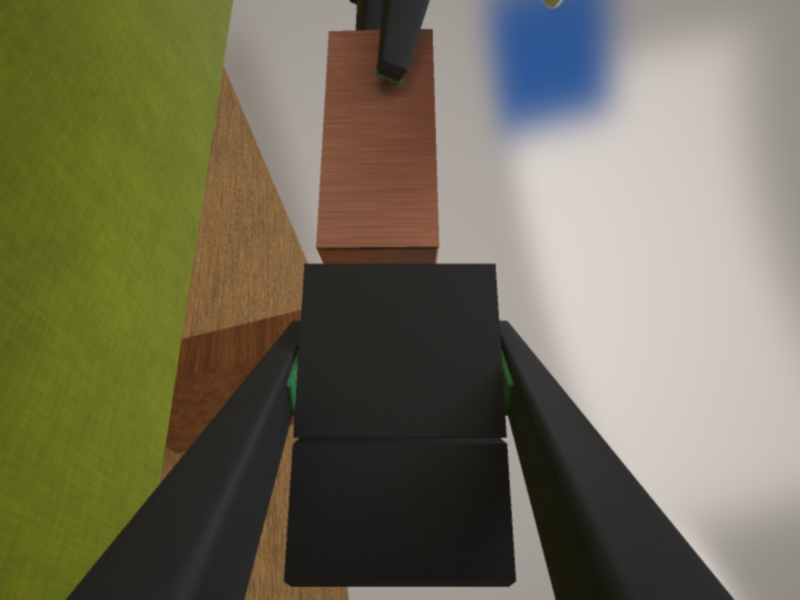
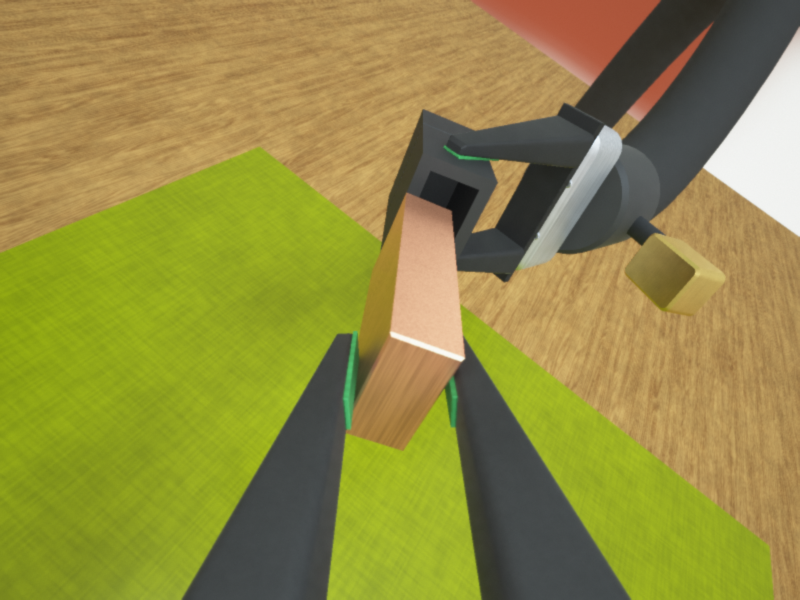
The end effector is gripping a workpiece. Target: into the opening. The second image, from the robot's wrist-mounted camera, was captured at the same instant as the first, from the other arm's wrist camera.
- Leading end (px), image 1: (379, 261)
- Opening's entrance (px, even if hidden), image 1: (399, 283)
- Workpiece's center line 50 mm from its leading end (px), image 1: (381, 127)
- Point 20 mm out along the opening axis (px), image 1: (399, 220)
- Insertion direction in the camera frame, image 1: [0.00, 0.96, -0.30]
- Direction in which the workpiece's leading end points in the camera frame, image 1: [0.00, 0.95, -0.31]
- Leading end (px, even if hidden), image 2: (410, 241)
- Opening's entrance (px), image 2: (435, 223)
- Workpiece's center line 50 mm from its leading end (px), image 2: (404, 316)
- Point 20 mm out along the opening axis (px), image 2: (436, 246)
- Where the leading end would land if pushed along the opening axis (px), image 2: (410, 229)
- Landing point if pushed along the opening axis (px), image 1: (378, 292)
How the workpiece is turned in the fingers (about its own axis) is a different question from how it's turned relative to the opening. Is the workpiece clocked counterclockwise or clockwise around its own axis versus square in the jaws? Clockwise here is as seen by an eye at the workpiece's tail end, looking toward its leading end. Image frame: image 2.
Clockwise
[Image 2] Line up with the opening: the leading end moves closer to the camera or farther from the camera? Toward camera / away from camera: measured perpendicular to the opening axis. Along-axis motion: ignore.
Closer
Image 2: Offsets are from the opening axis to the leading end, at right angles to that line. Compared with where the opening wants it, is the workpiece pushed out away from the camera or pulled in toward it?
Pushed out
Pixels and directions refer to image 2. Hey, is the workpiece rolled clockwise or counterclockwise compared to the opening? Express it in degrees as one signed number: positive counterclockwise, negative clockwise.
-1.2
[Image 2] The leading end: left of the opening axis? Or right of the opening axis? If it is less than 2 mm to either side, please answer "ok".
Left
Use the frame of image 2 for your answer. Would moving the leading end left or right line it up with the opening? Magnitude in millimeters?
Right, 10.0 mm
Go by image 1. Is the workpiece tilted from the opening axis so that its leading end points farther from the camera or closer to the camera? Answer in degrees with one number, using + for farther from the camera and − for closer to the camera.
-0.9
